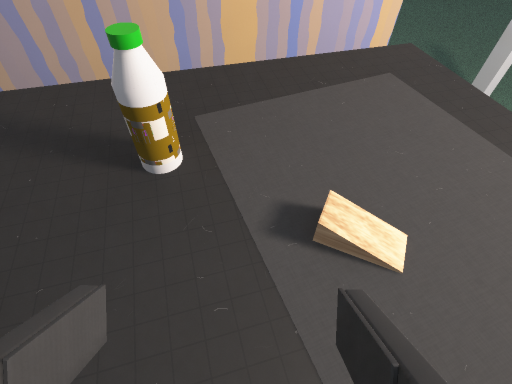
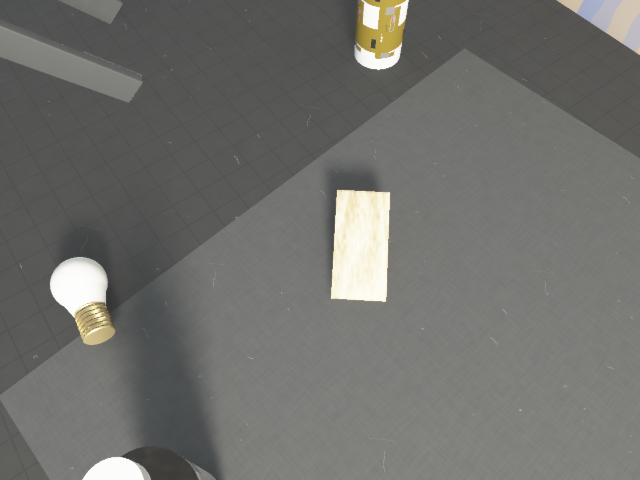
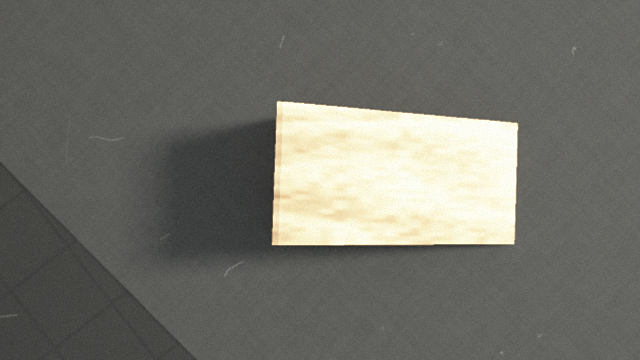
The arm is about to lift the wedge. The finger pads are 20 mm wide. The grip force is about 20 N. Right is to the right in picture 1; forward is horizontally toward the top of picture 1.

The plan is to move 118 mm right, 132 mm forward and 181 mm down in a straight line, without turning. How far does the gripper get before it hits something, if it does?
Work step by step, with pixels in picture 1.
Path of the gripper's tip: (221, 314) to (349, 245)
Height above the table: 171 mm to -9 mm
After 216 mm, a finger hits the wedge at (381, 259).
Answer: About 216 mm
